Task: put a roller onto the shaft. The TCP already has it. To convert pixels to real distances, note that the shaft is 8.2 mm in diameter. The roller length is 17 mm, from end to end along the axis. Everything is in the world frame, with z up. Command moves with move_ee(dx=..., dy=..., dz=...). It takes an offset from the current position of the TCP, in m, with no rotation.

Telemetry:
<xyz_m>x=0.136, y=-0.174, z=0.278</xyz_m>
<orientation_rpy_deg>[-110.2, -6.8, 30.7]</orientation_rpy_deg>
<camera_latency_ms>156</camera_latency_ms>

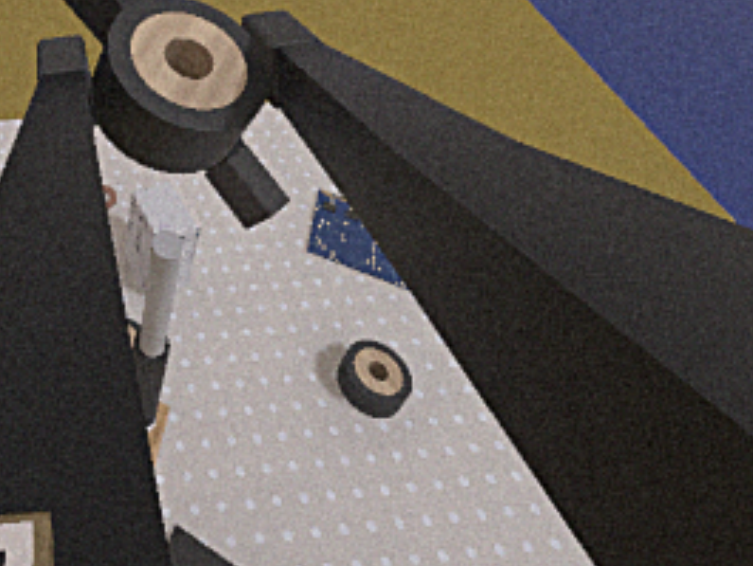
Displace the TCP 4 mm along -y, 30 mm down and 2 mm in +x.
move_ee(dx=0.002, dy=-0.004, dz=-0.030)
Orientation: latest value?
[-110.2, -6.8, 30.7]
